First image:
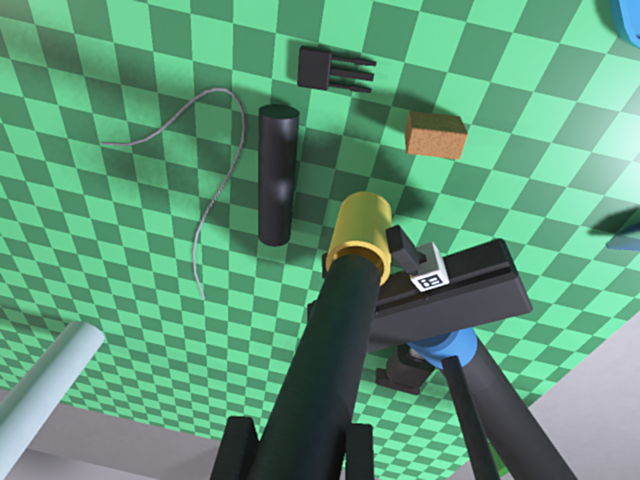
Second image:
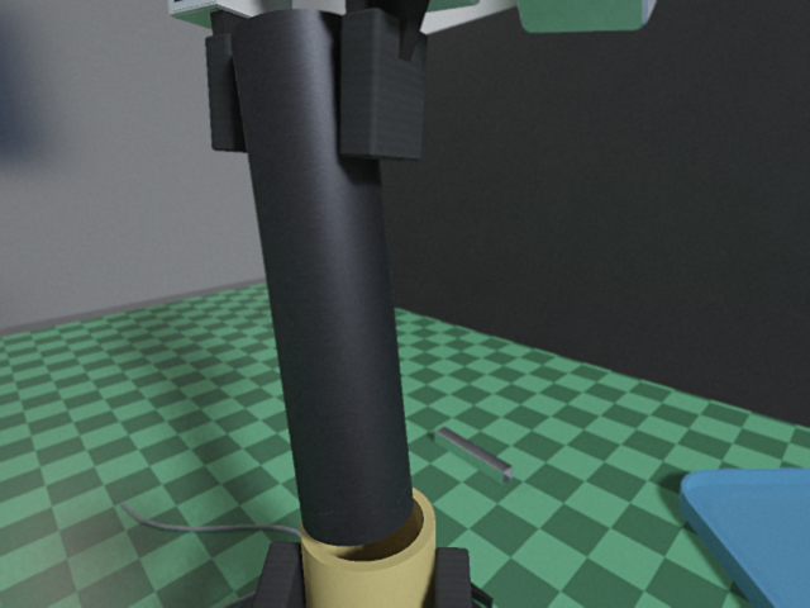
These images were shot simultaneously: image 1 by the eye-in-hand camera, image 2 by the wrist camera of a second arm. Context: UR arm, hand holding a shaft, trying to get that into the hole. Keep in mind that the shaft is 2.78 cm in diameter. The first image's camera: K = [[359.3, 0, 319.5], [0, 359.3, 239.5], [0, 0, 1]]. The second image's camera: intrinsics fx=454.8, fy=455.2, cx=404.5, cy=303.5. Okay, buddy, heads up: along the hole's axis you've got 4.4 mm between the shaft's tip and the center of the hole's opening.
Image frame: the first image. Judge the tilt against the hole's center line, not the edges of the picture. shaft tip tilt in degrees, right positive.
5
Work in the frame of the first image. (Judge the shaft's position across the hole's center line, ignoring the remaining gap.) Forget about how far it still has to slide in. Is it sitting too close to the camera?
No
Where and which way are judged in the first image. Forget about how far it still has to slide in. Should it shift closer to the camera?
Yes
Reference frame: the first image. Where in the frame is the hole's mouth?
[357, 267]
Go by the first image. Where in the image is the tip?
[354, 276]
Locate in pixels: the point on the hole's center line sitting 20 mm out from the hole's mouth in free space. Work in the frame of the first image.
[353, 293]
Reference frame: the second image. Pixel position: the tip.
[358, 507]
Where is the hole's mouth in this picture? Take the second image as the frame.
[368, 518]
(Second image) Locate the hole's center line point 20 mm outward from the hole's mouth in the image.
[365, 447]
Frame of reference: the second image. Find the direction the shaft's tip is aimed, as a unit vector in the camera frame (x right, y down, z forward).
[0.09, 0.98, 0.17]
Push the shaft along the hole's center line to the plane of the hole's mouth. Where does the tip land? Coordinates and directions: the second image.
[359, 522]
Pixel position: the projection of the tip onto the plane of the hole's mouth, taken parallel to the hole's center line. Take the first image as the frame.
[355, 270]
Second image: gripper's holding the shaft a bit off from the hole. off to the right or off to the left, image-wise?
to the left
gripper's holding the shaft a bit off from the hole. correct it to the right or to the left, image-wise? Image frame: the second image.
to the right
